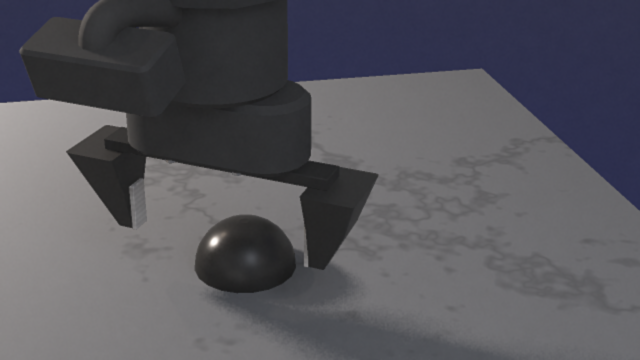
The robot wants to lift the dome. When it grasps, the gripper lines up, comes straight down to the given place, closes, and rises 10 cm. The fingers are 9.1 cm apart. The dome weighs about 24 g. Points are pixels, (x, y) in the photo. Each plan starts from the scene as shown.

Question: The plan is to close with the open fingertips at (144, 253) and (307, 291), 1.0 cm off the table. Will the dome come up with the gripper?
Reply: No.

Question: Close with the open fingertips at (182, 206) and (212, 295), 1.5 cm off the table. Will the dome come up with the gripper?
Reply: No.
